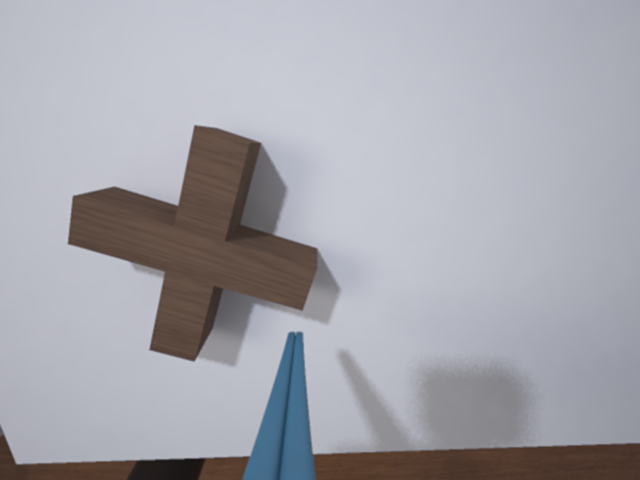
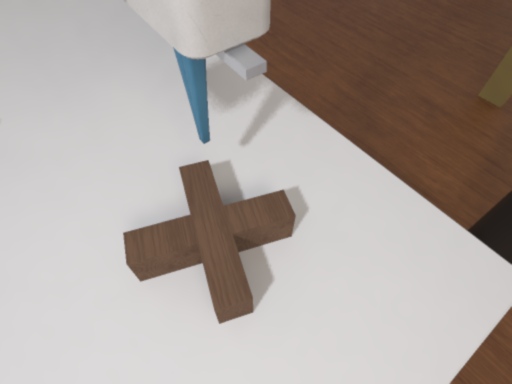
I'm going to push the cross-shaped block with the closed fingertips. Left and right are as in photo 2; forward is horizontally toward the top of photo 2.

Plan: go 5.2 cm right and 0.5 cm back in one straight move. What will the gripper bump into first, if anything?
Nothing
